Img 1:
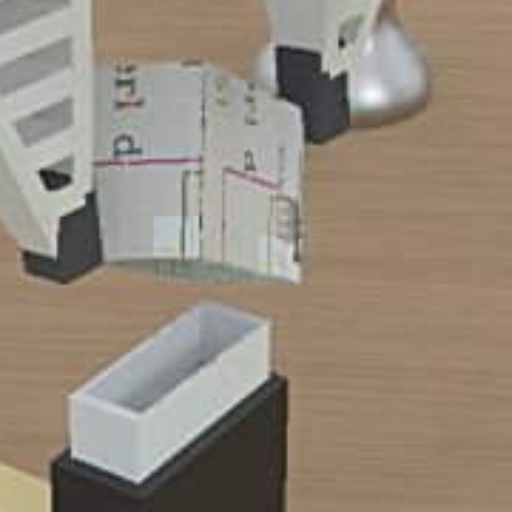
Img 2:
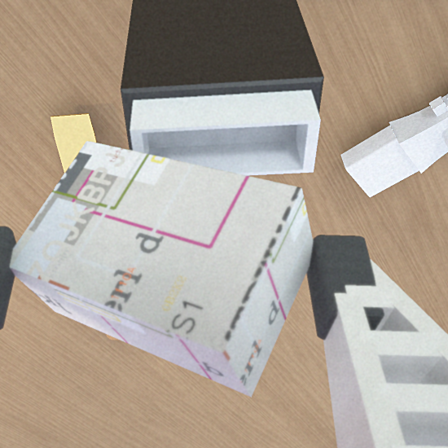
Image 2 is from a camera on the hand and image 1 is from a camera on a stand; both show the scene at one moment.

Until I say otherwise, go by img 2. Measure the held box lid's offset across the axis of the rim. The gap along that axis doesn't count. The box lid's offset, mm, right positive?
-5.0 mm
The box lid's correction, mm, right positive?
5.0 mm
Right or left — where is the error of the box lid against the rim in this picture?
Left
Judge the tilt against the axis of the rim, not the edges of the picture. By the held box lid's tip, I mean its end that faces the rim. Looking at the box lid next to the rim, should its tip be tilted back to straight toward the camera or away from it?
Its tip should be tilted back away from the camera.
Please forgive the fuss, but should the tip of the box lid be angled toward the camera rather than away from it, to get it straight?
No
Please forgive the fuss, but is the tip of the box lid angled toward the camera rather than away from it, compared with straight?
Yes
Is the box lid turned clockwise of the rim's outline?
No.
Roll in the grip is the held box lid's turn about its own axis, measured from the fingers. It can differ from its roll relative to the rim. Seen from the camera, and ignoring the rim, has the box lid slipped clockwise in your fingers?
No
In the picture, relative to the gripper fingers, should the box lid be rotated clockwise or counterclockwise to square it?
It should be rotated clockwise.
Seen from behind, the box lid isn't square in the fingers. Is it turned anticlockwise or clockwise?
anticlockwise
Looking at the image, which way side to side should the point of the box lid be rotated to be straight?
Left
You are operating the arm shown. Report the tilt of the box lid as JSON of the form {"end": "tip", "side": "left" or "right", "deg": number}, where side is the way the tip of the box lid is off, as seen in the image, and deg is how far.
{"end": "tip", "side": "right", "deg": 29}
